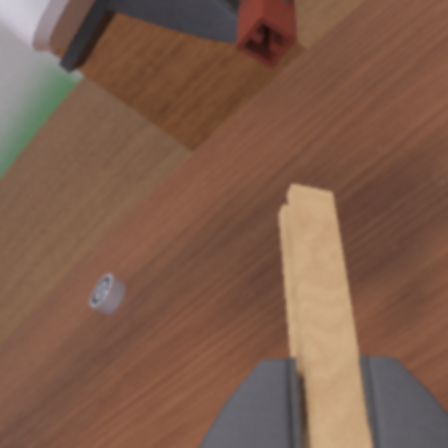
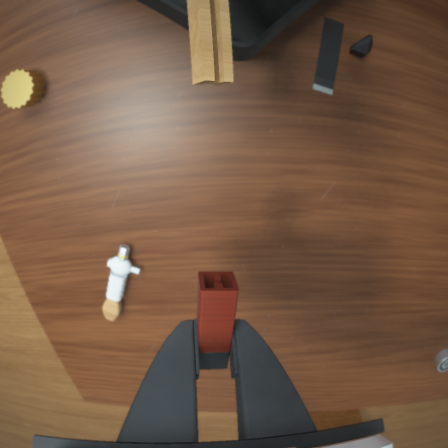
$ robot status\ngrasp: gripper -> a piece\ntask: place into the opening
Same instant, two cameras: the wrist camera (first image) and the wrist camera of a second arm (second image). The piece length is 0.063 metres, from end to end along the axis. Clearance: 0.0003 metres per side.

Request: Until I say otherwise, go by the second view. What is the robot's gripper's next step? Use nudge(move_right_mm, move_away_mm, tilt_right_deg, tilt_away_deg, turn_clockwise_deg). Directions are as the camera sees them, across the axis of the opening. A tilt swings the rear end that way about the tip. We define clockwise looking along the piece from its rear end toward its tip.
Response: nudge(4.2, -7.7, 3, -1, 19)

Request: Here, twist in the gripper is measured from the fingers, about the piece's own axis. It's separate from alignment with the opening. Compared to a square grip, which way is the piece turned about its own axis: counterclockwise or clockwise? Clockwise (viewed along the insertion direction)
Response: clockwise

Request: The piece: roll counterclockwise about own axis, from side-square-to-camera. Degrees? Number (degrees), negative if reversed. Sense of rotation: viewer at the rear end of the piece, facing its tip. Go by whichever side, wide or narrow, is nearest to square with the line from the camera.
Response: 26

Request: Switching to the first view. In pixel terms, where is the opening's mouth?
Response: (266, 43)

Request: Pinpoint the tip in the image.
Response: (305, 203)

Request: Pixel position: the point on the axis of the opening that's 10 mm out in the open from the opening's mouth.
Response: (266, 61)

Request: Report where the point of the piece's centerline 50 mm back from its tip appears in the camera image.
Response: (329, 408)

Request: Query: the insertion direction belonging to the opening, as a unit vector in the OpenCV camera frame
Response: [0.02, -0.81, 0.58]

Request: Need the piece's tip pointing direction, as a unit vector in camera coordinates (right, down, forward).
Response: [-0.03, -0.80, 0.60]

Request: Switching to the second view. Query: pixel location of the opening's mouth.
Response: (217, 280)

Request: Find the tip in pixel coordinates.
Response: (212, 83)

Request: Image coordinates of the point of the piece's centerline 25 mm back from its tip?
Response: (207, 10)

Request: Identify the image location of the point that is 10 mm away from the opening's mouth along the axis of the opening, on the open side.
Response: (219, 254)

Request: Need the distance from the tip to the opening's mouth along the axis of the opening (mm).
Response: 63 mm

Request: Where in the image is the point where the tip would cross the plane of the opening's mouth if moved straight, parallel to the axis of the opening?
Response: (206, 268)

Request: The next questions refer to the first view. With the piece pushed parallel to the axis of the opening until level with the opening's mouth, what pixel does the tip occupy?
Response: (297, 50)

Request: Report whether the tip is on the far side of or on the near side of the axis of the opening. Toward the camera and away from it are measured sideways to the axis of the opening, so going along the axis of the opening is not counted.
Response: far side
